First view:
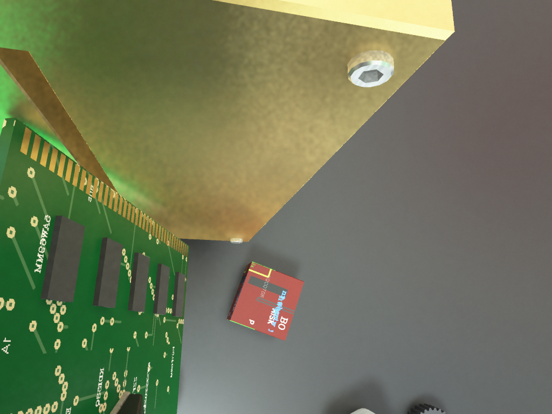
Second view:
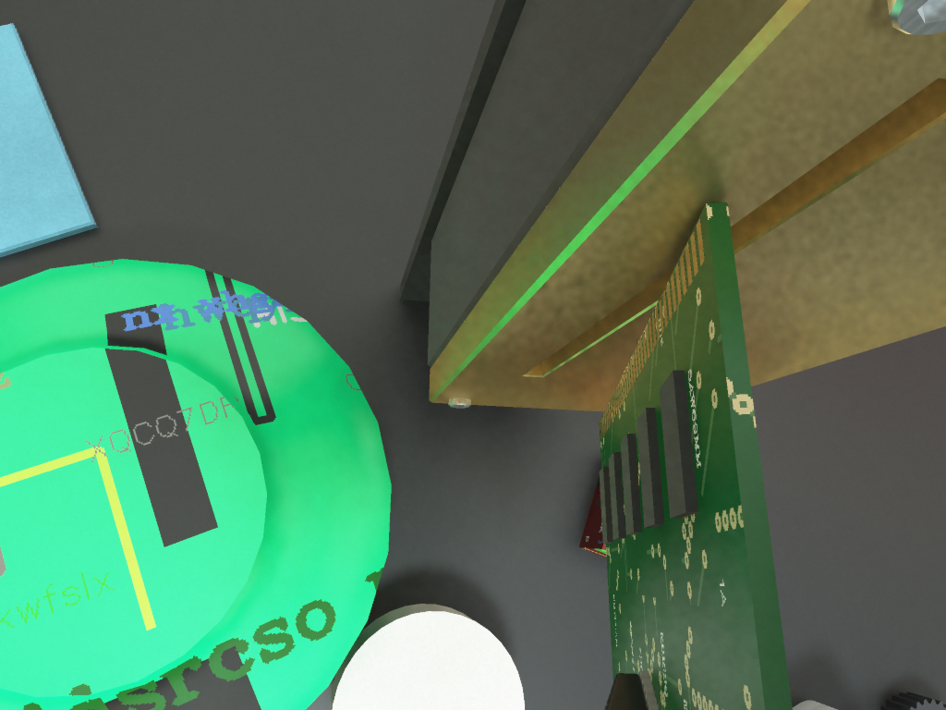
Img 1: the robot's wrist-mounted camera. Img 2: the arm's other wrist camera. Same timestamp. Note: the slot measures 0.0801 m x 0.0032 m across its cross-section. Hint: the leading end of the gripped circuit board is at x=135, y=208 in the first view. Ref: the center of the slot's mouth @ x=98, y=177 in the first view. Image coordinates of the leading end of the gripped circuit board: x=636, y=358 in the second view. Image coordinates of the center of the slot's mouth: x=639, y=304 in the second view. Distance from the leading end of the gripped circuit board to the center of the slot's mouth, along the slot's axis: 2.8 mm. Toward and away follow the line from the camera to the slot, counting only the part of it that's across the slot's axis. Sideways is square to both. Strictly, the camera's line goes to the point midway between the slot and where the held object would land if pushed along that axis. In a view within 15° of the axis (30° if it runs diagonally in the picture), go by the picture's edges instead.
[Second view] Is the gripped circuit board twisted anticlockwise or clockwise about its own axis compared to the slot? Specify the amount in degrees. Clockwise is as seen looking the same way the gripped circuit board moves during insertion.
17° anticlockwise
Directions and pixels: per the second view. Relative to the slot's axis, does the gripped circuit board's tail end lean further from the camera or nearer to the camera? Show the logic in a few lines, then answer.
If it were straight, the gripped circuit board would be seen about 76° from end-on
It's seen about 73° from end-on
Its tail end leans 76 - 73 = 3° nearer to the camera, so its leading end points further from the camera
Final answer: nearer
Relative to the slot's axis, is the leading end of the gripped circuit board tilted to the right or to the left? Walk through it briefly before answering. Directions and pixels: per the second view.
Leading end at x=636, y=358
30 mm back along its center line: x=654, y=601
If it were straight, that would be at x=646, y=600
The difference has a component of 7.3 px to the right
At about 8.7 px/mm, that's 7.3 / 8.7 = 0.8 mm
Its tail end leans asin(0.8 / 30) = 2° that way, so its leading end points to the left
Final answer: left
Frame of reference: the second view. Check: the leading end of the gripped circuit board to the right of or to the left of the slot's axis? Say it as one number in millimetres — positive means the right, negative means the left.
-0.7
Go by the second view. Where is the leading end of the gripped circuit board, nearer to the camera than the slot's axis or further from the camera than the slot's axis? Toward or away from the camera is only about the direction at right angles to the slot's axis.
further
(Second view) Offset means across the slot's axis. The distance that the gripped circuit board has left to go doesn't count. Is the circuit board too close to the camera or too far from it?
Too far
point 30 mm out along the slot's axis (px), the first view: x=77, y=341
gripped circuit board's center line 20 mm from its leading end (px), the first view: x=125, y=299
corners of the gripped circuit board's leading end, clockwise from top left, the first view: x=14, y=124, x=25, y=123, x=187, y=244, x=182, y=244
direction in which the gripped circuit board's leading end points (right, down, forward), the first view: [0.00, -0.95, 0.31]
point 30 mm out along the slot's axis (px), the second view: x=652, y=585
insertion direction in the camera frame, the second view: [0.02, -0.97, 0.24]
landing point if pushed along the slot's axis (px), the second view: x=635, y=337
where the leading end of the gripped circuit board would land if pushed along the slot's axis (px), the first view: x=137, y=196
